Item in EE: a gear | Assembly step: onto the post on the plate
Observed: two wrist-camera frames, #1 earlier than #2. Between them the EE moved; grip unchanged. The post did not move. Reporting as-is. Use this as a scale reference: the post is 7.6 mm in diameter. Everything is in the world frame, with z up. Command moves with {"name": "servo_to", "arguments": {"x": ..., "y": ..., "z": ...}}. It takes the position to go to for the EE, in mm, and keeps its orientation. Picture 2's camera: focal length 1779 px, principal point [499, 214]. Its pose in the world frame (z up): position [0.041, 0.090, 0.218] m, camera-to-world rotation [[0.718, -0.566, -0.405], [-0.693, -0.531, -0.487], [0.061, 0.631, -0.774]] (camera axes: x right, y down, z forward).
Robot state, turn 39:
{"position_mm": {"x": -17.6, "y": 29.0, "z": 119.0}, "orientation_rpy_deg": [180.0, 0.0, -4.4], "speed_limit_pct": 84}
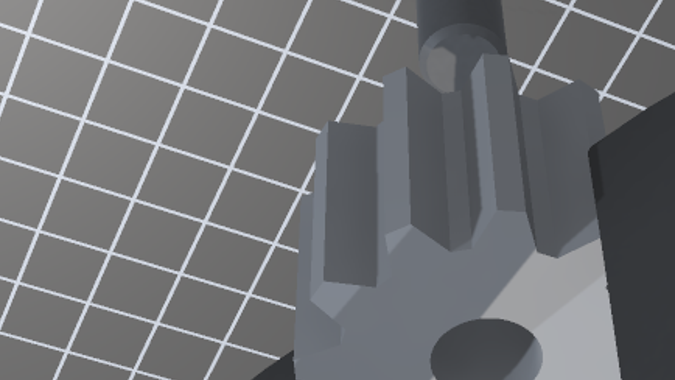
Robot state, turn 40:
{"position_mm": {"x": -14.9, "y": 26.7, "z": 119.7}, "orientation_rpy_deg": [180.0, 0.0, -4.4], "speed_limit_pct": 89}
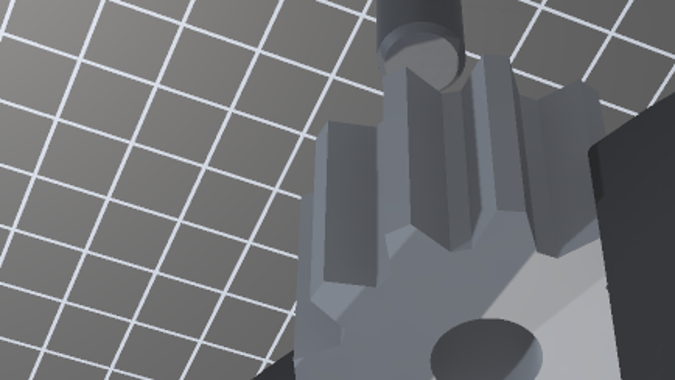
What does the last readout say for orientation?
[180.0, 0.0, -4.4]

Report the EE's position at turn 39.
{"x": -17.6, "y": 29.0, "z": 119.0}
